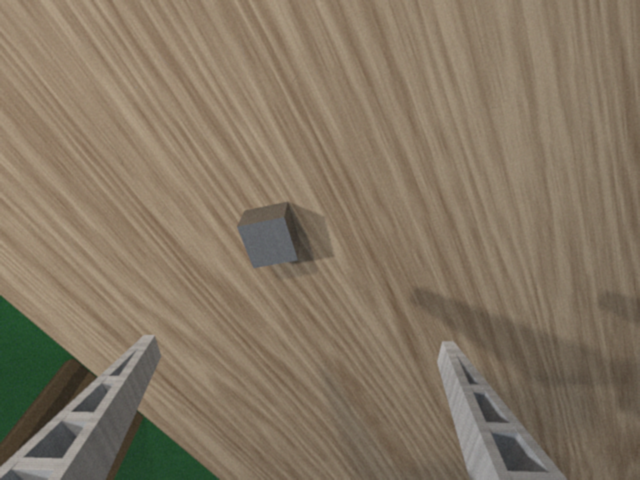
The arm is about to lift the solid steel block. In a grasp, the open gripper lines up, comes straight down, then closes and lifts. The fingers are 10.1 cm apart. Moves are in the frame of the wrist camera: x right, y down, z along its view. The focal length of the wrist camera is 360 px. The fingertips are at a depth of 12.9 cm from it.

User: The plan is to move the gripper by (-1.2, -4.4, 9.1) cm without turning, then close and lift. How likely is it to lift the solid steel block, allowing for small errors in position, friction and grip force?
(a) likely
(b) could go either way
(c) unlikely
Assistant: a

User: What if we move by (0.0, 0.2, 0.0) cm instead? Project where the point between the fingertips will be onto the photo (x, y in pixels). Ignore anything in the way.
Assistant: (297, 354)

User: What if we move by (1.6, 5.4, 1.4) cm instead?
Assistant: (339, 474)

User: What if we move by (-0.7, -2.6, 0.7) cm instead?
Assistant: (281, 274)
